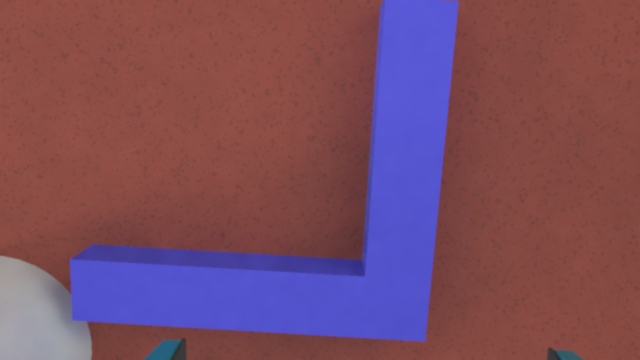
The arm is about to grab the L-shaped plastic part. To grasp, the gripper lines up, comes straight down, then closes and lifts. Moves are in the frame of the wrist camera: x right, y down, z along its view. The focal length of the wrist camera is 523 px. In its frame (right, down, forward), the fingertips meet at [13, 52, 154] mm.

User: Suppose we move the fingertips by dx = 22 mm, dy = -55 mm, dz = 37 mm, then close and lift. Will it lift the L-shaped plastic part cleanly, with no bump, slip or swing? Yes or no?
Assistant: Yes

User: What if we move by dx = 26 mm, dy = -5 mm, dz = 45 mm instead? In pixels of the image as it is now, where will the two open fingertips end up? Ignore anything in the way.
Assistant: [284, 299] and [563, 306]

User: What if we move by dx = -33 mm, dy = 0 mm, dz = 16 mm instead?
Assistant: [99, 334] and [424, 342]

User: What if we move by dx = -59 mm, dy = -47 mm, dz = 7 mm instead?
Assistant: [2, 191] and [343, 198]
